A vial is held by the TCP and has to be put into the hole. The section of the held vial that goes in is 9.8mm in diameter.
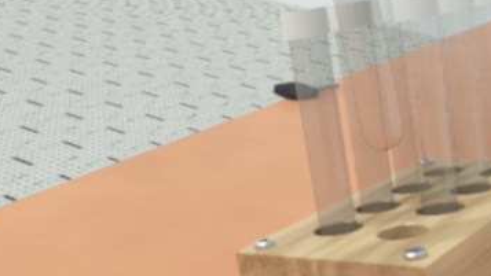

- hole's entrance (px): [402, 231]
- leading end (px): [386, 149]
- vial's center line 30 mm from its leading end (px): [360, 20]
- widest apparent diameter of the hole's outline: 52 px
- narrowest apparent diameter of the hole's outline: 15 px
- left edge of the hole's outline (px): [376, 234]
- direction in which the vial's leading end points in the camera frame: [0.22, 0.91, 0.34]

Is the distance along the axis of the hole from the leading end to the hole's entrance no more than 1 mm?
no
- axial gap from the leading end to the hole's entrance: 22 mm
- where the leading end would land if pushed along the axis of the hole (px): [398, 238]
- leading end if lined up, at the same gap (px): [391, 144]

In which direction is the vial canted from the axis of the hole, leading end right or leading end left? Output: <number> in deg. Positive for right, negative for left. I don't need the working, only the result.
4

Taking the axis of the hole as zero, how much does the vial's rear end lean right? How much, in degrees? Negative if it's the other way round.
-4

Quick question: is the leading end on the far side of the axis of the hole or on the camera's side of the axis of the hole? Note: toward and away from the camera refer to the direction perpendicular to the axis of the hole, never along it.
camera's side

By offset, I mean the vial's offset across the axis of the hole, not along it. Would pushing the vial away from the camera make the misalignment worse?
No

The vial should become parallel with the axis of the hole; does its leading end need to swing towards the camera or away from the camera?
towards

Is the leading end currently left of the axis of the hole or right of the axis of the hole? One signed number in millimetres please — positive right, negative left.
-1
